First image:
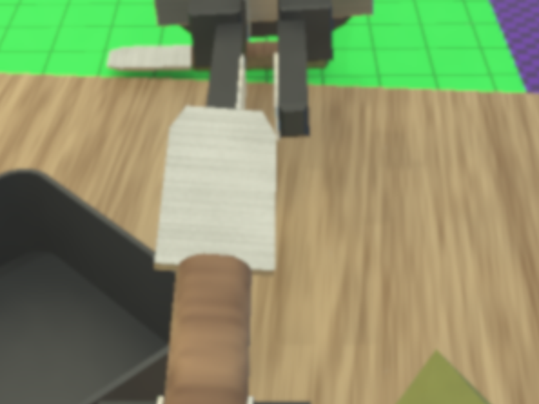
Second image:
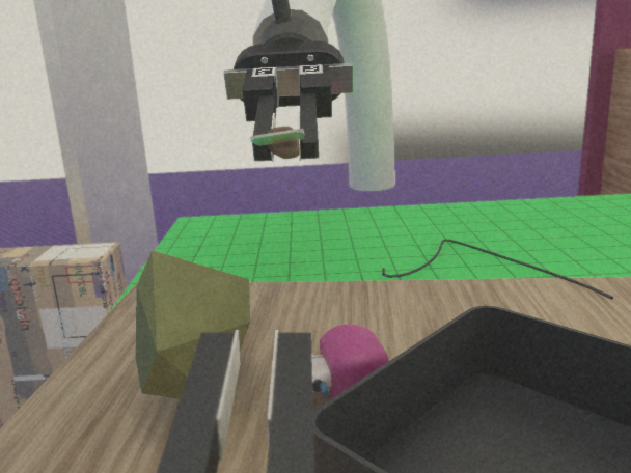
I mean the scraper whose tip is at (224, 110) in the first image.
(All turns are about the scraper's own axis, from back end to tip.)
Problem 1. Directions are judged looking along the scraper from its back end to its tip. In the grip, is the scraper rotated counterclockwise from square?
no
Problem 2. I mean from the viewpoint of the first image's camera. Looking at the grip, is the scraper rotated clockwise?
yes
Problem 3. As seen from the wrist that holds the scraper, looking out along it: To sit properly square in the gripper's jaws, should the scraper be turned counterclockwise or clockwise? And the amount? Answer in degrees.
counterclockwise, 5.9°
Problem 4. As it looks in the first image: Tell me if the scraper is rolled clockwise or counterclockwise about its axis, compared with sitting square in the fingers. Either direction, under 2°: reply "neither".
clockwise
